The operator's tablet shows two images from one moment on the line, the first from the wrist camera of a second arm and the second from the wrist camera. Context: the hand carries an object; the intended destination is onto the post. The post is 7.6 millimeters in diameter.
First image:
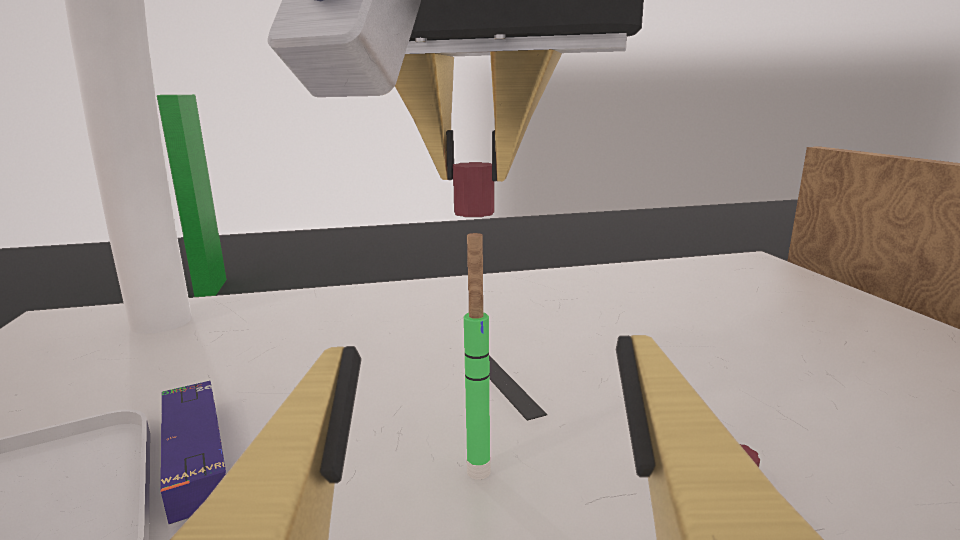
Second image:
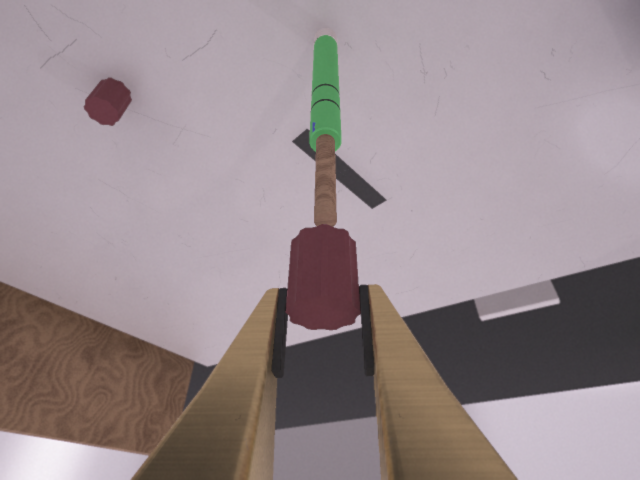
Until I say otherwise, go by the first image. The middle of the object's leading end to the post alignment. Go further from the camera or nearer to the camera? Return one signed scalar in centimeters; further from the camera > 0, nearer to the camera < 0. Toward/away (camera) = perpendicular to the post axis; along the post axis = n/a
0.2
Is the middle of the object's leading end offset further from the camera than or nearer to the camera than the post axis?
nearer
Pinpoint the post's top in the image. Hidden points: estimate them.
[474, 235]
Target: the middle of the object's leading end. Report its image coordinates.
[474, 213]
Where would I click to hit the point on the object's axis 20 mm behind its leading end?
[473, 171]
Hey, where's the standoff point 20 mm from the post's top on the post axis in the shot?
[474, 194]
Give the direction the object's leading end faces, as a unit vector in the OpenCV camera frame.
[0.01, 0.95, 0.31]
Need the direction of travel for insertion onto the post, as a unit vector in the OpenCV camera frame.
[0.01, 0.95, 0.31]
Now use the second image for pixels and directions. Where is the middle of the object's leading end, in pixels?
[323, 245]
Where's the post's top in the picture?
[325, 221]
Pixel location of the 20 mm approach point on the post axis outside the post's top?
[325, 272]
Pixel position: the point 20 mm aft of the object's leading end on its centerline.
[323, 303]
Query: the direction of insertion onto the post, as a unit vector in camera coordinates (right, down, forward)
[0.01, -0.78, 0.63]
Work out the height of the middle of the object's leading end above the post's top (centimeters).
1.1 cm
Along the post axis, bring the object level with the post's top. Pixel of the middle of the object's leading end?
[323, 217]
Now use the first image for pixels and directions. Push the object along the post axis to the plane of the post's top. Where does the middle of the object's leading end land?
[474, 236]
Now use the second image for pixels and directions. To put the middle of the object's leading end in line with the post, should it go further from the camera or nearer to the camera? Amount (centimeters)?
further, 0.2 cm
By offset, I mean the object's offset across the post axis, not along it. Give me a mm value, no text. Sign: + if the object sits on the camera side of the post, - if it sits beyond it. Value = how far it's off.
2
